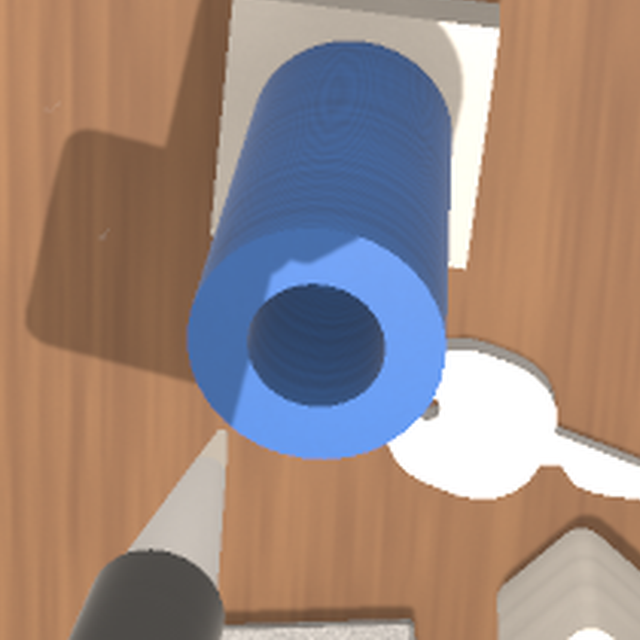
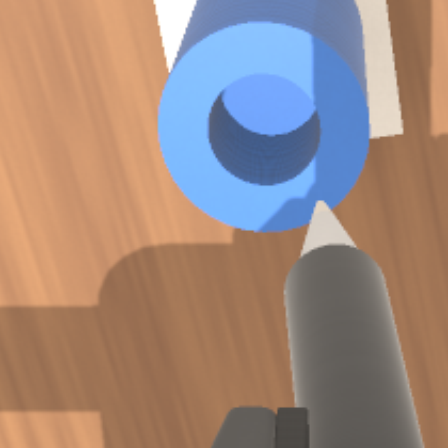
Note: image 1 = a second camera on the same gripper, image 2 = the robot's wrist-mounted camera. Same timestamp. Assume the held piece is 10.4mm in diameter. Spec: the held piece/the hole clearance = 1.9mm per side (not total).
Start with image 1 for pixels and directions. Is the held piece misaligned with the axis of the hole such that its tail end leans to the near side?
yes
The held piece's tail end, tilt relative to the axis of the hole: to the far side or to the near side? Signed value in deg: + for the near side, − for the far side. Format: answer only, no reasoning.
3.1
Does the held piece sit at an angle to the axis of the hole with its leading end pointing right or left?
right
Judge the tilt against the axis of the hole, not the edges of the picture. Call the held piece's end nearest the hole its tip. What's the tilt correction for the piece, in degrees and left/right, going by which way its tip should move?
3.7° left
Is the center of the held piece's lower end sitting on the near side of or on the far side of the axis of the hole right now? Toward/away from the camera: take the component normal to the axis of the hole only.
near side
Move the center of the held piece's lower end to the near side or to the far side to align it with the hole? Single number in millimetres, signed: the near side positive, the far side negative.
-2.9
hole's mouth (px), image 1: (316, 346)
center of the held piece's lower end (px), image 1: (222, 434)
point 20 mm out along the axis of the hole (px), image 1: (295, 468)
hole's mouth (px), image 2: (264, 130)
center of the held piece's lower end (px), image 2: (320, 204)
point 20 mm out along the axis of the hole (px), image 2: (257, 179)
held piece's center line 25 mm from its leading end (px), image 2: (335, 294)
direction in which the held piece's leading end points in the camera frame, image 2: [-0.10, -0.53, 0.84]
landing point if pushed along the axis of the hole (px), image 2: (321, 150)
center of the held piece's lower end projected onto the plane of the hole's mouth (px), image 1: (253, 307)
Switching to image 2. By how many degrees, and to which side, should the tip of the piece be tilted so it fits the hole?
4.1° to the right
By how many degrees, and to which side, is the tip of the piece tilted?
4.1° to the left
